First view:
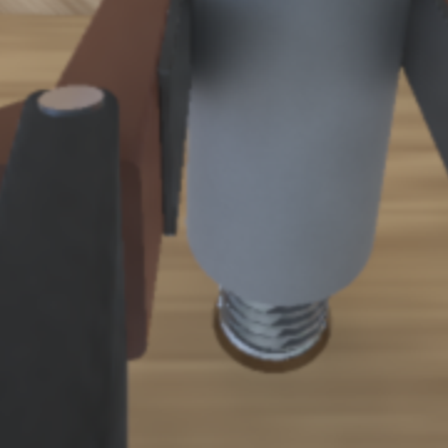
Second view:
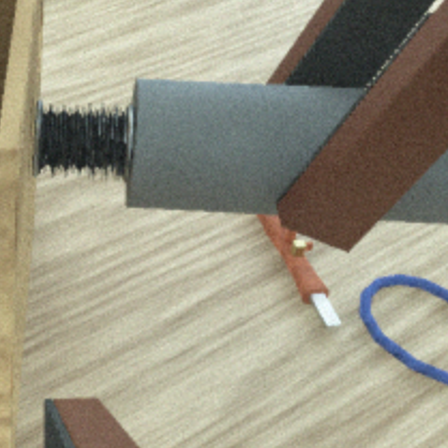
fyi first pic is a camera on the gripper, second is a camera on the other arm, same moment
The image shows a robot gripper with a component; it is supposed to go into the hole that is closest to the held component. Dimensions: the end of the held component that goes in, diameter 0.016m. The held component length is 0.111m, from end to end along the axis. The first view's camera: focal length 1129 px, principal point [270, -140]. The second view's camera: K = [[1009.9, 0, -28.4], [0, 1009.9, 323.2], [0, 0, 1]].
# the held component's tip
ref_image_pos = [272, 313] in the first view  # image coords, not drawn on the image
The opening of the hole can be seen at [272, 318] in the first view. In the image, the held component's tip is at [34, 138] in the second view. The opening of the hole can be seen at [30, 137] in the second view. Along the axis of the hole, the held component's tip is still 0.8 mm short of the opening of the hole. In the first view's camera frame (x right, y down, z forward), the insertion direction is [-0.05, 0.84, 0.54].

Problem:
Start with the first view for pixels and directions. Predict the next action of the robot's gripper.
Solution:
It's lined up and straight, so slide it straight in.

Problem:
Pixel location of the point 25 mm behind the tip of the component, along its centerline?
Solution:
[283, 195]

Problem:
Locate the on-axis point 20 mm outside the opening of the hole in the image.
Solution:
[279, 225]

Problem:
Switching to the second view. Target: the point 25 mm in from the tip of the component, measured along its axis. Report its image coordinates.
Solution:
[159, 145]

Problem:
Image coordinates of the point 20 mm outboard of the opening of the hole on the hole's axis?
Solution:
[130, 142]

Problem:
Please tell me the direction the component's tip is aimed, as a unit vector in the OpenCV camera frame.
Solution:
[-0.99, -0.06, 0.08]

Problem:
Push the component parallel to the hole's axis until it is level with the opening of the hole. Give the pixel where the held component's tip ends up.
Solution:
[30, 138]

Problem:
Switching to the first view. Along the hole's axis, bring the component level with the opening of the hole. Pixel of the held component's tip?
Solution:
[272, 317]
